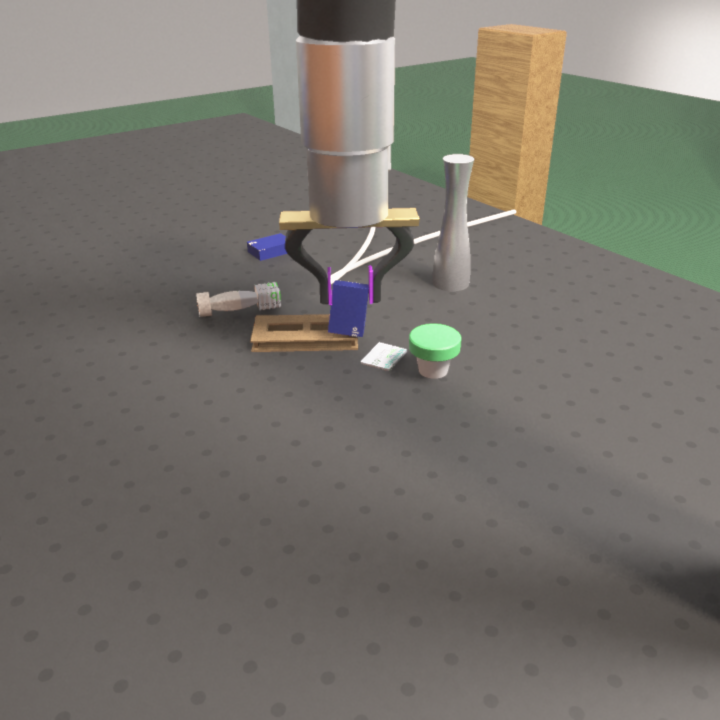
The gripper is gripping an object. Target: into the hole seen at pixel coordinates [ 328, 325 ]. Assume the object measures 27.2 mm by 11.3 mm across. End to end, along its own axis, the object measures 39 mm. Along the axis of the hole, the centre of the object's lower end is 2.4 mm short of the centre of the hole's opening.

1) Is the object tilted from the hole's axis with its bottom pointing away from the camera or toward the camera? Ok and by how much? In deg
7° toward

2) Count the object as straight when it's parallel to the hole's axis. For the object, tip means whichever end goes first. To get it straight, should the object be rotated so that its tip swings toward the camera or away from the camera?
Away from the camera

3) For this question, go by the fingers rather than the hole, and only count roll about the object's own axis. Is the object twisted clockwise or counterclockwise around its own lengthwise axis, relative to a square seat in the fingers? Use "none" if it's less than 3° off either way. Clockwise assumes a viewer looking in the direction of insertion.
clockwise

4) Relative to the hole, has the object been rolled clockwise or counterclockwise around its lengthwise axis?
clockwise

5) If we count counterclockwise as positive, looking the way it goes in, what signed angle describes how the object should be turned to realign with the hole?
7°

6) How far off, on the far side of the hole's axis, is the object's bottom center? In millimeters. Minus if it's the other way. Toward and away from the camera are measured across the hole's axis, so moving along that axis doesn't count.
-15

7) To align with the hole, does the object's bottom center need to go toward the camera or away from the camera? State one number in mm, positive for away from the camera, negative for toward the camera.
15
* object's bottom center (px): (346, 332)
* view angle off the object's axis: 68°
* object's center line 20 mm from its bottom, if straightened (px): (345, 309)
